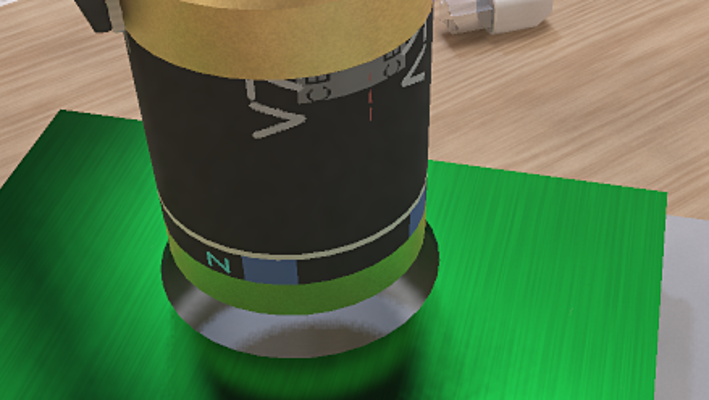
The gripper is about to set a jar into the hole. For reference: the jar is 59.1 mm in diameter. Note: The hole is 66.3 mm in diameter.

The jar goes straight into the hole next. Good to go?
Yes. It's lined up and straight, so guide it straight in.
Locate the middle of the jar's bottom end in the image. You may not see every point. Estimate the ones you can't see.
(298, 231)
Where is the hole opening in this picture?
(300, 255)
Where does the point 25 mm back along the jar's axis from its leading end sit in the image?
(290, 142)
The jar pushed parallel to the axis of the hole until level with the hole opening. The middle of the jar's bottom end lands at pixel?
(300, 254)
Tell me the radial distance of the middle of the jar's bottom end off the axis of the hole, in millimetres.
0
